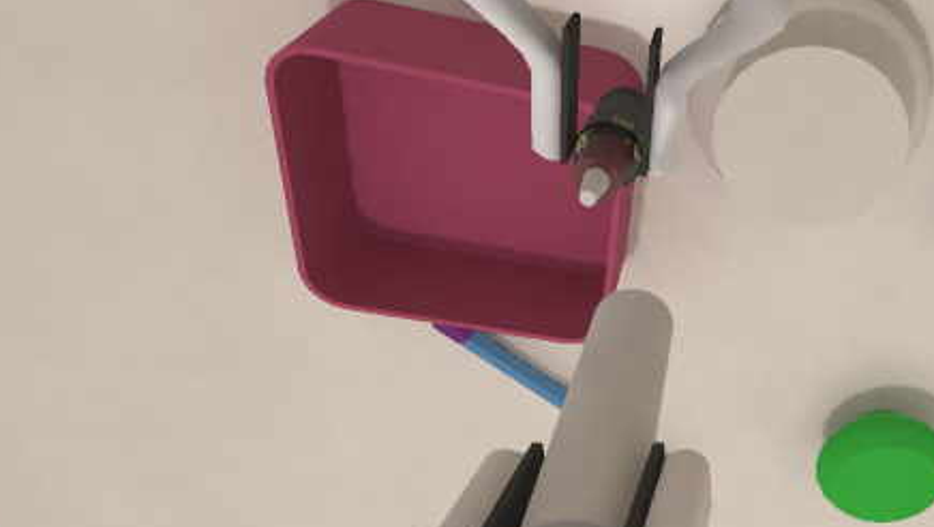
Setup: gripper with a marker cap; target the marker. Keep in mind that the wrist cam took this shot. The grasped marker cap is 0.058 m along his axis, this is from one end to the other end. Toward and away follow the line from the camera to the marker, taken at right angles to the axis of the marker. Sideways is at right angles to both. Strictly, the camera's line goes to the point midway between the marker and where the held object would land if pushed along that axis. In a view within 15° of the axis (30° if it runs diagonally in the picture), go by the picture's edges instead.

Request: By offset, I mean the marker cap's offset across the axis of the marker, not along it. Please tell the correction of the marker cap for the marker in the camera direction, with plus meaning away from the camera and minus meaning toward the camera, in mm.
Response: -11.8 mm
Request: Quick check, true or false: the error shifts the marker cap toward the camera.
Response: False
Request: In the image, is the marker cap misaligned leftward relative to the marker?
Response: No
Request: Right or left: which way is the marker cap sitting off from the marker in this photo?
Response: right
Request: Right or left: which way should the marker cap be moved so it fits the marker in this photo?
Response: left
